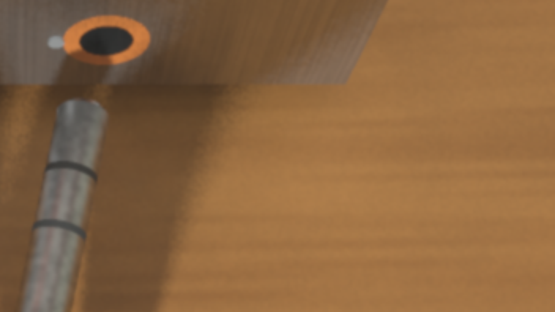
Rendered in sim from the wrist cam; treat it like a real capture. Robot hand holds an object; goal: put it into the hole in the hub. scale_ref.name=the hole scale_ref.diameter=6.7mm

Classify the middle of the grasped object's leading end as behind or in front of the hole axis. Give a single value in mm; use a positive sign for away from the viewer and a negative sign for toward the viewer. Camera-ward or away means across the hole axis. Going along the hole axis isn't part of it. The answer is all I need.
-0.4

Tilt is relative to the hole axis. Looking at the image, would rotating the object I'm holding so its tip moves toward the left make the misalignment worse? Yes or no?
No

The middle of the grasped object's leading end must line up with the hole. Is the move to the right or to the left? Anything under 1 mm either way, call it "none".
right

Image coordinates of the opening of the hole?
(106, 40)

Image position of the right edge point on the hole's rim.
(133, 39)

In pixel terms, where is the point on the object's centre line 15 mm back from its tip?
(61, 219)

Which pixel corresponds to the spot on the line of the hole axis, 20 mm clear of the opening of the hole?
(110, 189)

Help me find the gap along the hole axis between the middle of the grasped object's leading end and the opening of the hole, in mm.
9.3

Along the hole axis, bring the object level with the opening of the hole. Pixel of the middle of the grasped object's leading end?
(83, 40)

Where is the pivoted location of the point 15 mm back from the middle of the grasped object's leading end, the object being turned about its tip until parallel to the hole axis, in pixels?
(86, 222)
